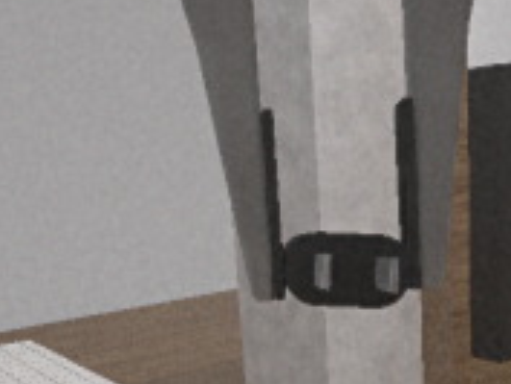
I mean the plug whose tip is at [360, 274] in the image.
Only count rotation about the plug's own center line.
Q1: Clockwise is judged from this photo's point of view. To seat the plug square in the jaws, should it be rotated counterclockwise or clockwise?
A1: counterclockwise
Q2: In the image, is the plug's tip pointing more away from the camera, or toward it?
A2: toward
